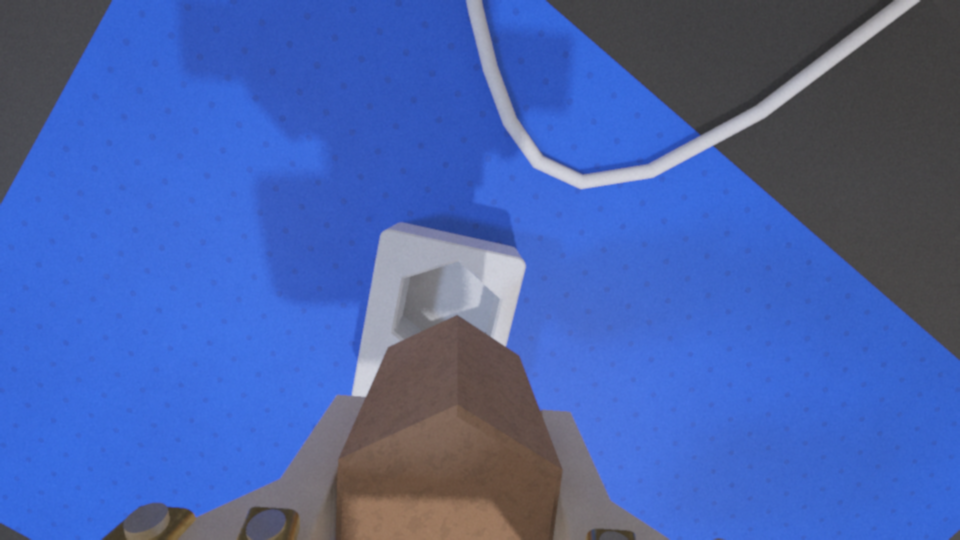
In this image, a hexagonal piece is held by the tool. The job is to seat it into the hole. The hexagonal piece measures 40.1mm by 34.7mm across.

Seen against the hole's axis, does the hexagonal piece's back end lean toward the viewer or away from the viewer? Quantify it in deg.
1° toward
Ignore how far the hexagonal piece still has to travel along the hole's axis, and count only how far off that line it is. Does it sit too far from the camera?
Yes.
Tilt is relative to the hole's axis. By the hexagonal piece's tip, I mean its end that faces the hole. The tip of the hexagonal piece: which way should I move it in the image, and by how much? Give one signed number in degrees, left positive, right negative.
-2°
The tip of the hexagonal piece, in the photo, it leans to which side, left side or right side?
left
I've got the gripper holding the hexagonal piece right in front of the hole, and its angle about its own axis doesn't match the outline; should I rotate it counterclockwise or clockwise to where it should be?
Rotate it 8° clockwise.
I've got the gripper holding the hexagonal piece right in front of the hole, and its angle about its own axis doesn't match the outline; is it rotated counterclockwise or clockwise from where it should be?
It's rotated 8° counterclockwise from where it should be.
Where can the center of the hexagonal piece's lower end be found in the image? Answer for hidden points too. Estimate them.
[451, 384]
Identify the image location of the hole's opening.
[446, 315]
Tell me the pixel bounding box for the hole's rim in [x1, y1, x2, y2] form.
[394, 264, 498, 364]
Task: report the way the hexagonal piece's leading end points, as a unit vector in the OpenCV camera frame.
[-0.05, -0.18, 0.98]
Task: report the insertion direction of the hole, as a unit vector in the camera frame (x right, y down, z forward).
[-0.02, -0.20, 0.98]
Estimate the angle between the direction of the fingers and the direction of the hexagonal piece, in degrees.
9
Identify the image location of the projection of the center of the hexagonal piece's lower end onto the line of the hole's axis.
[436, 366]
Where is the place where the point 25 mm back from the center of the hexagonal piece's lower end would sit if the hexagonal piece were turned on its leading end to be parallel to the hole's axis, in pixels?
[445, 438]
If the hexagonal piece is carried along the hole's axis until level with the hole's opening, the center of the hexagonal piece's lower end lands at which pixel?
[457, 329]
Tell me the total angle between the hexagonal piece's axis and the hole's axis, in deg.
2
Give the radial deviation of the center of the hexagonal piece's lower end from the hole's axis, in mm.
7
